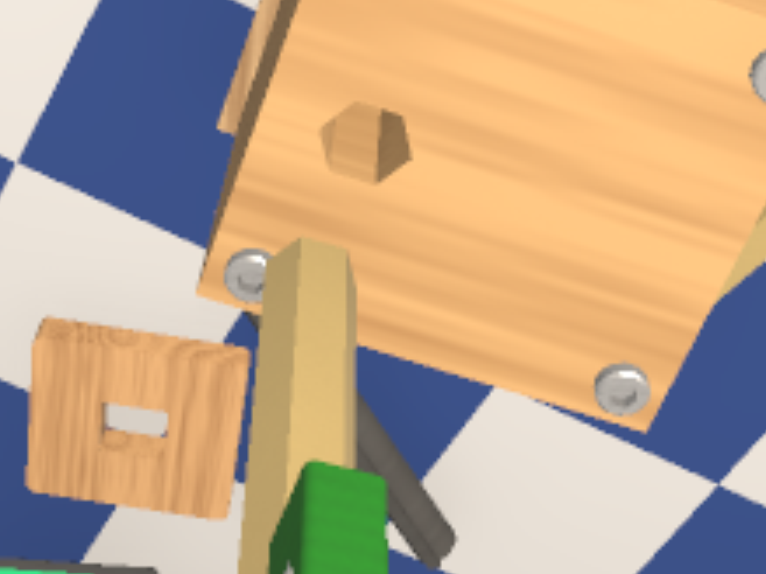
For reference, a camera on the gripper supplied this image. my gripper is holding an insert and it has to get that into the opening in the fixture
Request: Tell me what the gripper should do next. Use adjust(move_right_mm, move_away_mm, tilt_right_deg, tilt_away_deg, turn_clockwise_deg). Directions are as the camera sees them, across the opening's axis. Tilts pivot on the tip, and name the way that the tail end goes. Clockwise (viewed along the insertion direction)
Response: adjust(4.4, -14.8, -3, -4, 0)
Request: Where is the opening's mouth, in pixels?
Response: (365, 143)
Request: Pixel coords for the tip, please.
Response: (311, 271)
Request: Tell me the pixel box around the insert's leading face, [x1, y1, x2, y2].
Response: [272, 238, 350, 303]
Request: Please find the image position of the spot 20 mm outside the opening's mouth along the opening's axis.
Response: (356, 243)
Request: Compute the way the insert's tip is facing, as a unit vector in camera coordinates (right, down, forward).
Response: [0.00, -0.46, 0.89]
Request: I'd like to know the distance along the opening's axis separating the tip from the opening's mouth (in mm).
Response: 4.2 mm
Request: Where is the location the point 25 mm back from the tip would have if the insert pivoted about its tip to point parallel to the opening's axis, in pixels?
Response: (291, 417)
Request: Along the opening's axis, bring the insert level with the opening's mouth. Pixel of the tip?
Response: (314, 250)
